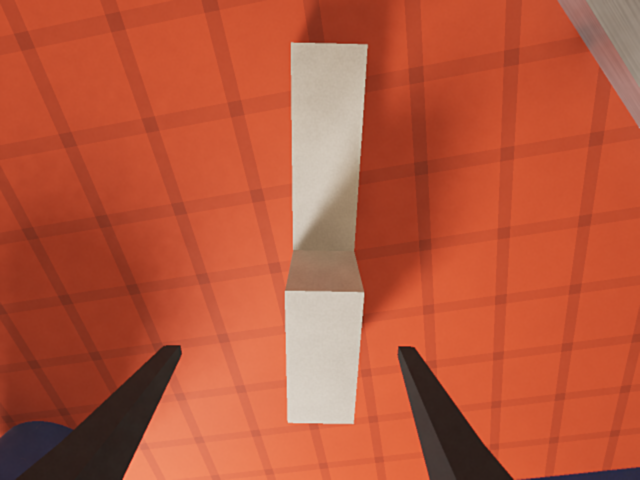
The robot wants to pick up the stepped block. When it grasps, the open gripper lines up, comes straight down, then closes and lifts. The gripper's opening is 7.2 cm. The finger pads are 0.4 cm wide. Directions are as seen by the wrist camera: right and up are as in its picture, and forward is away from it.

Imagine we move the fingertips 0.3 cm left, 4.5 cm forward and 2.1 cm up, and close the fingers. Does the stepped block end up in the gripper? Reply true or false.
true

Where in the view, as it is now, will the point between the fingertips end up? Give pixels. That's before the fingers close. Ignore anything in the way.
[292, 273]

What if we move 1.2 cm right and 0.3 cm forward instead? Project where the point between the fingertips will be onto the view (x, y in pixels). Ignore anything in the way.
[324, 347]

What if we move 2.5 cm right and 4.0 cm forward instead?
[351, 319]
